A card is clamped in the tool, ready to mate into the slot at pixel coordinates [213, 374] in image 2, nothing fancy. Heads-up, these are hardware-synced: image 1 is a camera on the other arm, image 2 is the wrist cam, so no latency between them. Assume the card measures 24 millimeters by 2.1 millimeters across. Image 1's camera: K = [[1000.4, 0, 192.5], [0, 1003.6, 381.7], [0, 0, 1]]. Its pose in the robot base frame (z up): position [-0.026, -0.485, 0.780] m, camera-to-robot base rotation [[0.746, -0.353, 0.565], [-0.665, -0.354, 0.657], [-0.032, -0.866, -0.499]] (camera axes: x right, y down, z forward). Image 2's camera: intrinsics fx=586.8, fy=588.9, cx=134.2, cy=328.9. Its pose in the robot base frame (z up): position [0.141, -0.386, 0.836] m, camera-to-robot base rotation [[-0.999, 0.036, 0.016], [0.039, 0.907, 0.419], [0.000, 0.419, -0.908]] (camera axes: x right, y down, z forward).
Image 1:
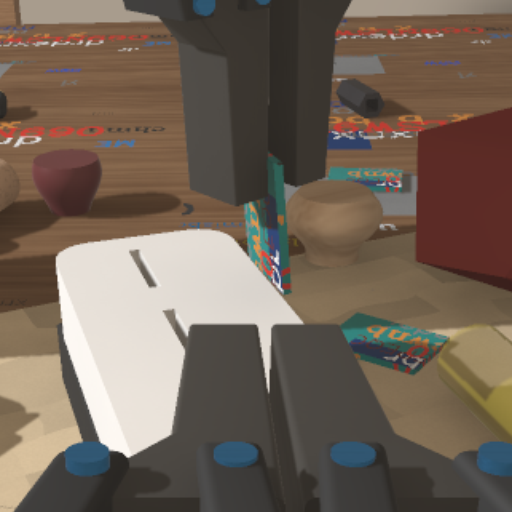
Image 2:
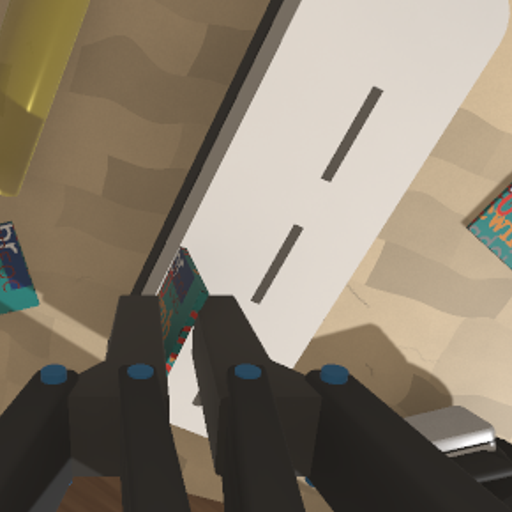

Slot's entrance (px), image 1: [144, 267]
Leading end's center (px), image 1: [269, 275]
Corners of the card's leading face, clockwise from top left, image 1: [248, 257], [256, 255], [291, 293], [283, 295]
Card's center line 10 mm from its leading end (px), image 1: [266, 237]
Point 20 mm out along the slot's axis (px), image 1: [139, 192]
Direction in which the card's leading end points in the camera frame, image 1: [0.11, 0.85, 0.52]
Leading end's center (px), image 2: [165, 285]
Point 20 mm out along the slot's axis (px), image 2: [222, 409]
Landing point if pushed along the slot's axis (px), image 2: [165, 281]
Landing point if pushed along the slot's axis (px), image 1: [269, 285]

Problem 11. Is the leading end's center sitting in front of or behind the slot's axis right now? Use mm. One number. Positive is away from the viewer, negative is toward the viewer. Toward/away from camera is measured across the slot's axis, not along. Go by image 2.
-33

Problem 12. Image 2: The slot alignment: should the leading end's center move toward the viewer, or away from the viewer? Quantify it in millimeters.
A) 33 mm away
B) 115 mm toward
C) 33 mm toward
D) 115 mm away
A

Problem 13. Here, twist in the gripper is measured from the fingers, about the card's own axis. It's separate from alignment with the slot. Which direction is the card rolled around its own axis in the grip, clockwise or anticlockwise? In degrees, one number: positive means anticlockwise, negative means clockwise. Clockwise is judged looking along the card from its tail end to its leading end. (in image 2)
-23

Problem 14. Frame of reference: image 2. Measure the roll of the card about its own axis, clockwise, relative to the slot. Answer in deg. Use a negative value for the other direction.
-2

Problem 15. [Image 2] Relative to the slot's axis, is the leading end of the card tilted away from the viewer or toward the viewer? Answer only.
Toward

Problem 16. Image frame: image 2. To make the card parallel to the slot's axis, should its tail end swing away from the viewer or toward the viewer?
Toward

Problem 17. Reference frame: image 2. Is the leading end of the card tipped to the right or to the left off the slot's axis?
Left

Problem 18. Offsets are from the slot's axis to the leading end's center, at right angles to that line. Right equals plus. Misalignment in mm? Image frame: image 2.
-9 mm

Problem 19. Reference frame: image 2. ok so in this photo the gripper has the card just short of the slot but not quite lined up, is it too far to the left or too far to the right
too far to the left

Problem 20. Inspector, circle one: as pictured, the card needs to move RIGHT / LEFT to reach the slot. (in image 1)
Left
